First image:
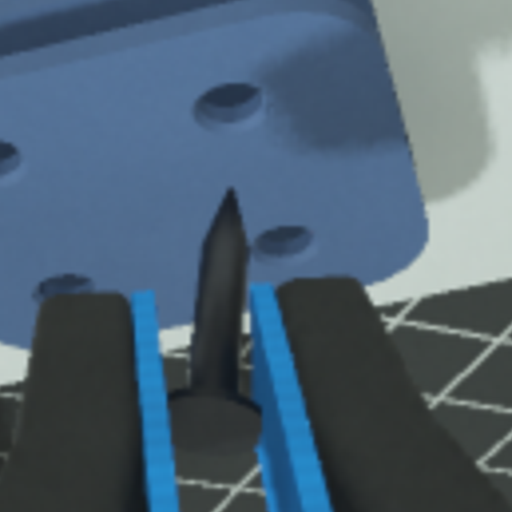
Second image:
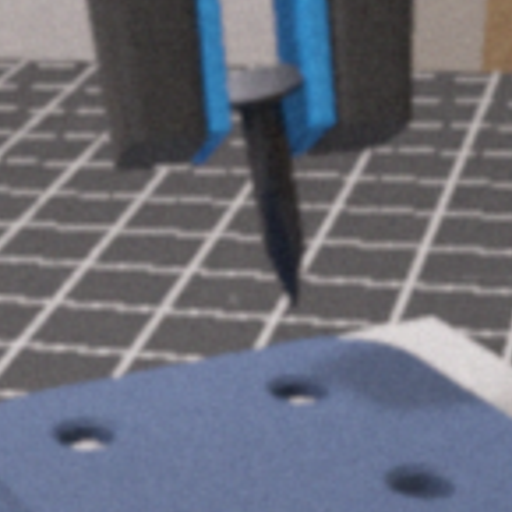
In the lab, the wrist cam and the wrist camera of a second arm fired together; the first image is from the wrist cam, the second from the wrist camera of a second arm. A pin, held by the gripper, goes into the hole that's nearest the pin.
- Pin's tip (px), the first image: (231, 189)
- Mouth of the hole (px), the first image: (231, 108)
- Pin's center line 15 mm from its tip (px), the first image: (219, 308)
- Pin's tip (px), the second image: (294, 306)
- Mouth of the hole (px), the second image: (301, 387)
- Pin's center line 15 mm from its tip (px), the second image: (275, 191)
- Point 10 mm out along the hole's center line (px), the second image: (303, 312)
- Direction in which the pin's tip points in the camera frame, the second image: [0.24, 0.83, 0.50]
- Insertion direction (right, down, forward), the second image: [0.06, 0.86, 0.50]
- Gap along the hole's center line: 11 mm
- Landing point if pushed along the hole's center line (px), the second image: (292, 389)
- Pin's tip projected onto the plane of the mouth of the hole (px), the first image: (221, 111)

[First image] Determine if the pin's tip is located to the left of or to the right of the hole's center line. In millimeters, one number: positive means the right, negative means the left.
-1

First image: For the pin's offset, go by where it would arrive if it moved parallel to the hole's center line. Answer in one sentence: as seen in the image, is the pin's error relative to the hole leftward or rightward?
Its error is leftward.

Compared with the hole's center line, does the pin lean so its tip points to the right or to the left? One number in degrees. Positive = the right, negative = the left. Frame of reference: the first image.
10.4

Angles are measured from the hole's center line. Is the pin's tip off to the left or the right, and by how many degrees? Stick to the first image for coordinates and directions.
The right, 10.4°
